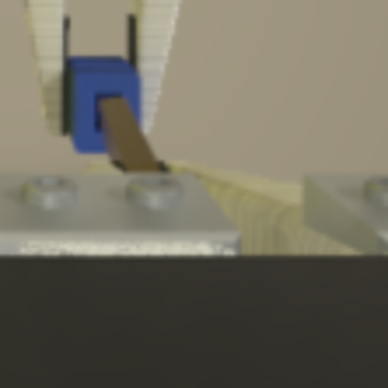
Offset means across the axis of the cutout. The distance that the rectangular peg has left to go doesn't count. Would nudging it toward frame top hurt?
Yes
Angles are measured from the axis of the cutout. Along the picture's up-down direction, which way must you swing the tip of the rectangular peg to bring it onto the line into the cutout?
Downward
